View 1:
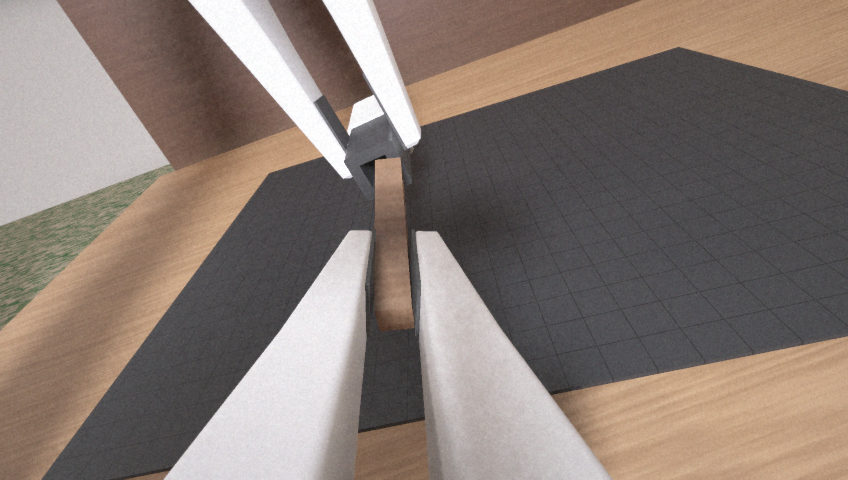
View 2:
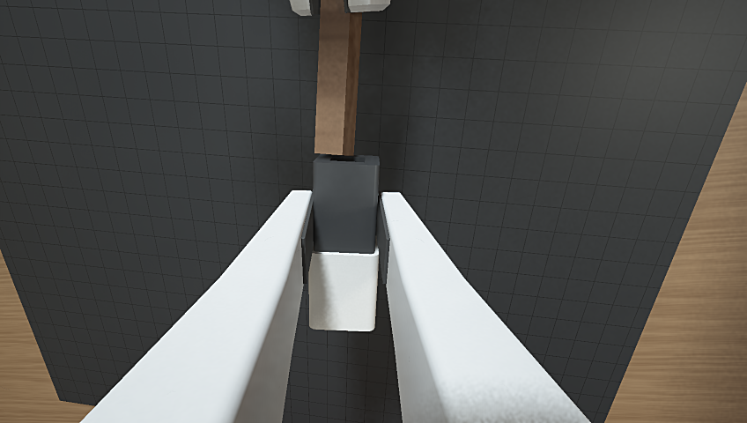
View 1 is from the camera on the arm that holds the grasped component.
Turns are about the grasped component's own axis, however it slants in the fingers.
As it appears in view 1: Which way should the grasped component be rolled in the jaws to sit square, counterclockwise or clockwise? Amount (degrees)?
7° clockwise

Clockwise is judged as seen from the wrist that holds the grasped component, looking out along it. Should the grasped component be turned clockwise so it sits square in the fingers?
Yes
